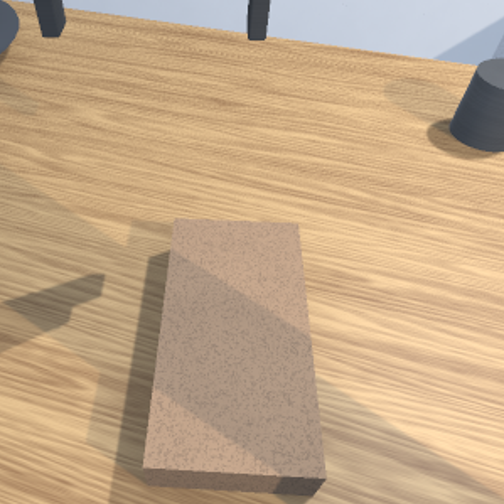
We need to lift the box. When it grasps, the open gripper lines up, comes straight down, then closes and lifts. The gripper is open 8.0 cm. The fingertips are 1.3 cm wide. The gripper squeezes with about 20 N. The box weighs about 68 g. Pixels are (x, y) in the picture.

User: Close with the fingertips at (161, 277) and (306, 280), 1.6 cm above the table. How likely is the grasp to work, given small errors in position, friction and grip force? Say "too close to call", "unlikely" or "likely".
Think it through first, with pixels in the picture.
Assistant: Way in: clear.
The fingers overlap it by 0.9 cm from their tips.
Width at the pads: 7.2 cm
Once gripped, the pads press on it head-on.
Weight: about 68 g
Center of mass: (233, 336), 3.6 cm horizontally from the middle of where it's gripped
The pads can hold that.
Answer: likely
